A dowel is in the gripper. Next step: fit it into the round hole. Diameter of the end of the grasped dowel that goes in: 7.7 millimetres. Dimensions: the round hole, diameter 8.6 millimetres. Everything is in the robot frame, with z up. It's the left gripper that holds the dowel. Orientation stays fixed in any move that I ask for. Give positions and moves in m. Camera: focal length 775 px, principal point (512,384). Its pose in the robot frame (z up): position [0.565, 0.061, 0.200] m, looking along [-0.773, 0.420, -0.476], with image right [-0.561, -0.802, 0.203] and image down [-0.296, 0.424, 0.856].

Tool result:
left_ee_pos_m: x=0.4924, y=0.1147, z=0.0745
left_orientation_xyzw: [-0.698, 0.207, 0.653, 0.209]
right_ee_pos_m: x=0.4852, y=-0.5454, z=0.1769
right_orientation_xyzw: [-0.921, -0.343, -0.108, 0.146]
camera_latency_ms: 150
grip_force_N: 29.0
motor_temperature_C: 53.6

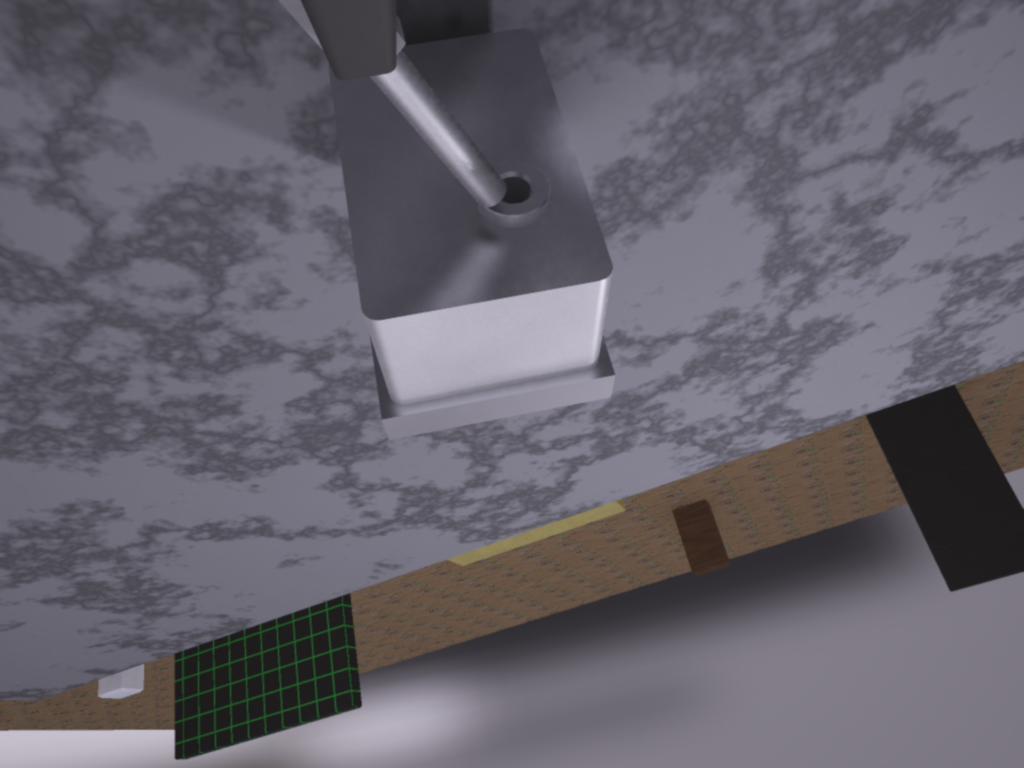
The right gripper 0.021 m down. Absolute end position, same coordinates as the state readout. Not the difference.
x=0.4852, y=-0.5454, z=0.1559
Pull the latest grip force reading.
29.0 N
